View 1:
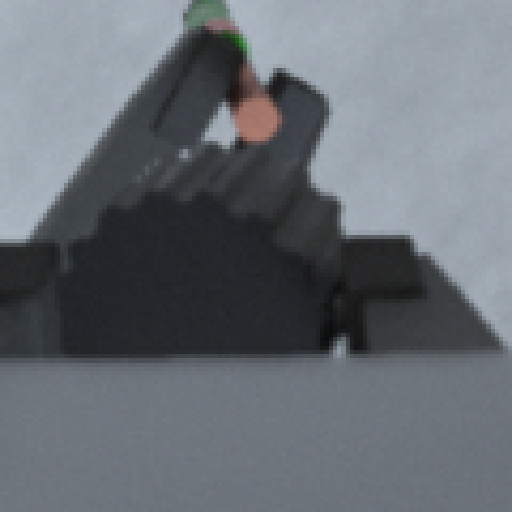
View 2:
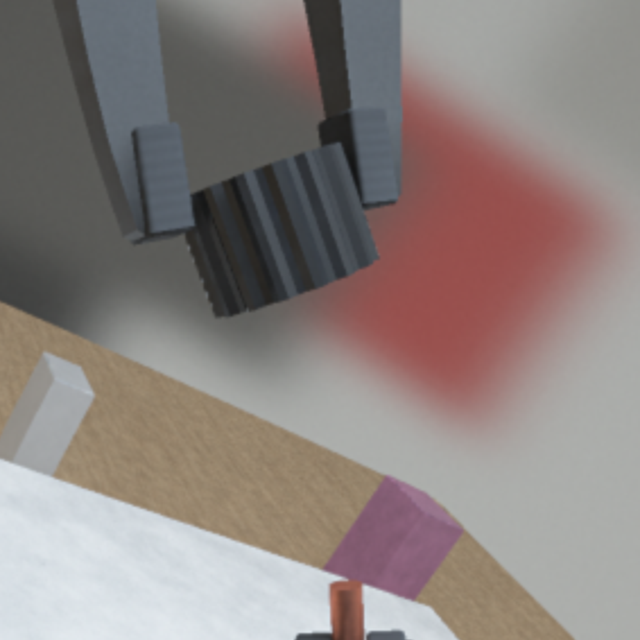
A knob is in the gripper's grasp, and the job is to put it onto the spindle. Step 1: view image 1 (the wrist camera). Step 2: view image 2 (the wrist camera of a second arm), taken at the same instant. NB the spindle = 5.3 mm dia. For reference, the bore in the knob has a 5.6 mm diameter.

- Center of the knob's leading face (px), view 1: [233, 265]
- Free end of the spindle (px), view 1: [256, 119]
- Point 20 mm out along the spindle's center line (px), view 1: [277, 161]
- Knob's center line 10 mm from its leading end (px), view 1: [207, 299]
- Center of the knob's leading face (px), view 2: [296, 285]
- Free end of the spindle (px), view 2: [345, 584]
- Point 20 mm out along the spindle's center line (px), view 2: [339, 457]
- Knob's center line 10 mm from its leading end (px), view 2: [272, 219]
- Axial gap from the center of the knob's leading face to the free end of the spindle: 45.7 mm
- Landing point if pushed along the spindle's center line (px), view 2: [312, 598]
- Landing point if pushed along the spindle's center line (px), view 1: [196, 147]
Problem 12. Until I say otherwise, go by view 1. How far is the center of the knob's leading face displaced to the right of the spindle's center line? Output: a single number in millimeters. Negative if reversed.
-7.3
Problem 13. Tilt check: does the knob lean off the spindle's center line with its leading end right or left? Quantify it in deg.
19 degrees right
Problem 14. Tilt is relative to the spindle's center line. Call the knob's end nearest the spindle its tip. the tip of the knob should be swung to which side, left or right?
left
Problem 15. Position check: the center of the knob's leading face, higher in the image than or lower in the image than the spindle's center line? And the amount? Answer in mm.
3.1 mm lower
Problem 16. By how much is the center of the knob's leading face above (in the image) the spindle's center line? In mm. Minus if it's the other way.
-3.1
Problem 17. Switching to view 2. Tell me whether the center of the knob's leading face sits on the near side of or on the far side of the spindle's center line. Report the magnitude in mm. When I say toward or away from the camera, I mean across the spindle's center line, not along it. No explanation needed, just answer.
6.0 mm to the near side
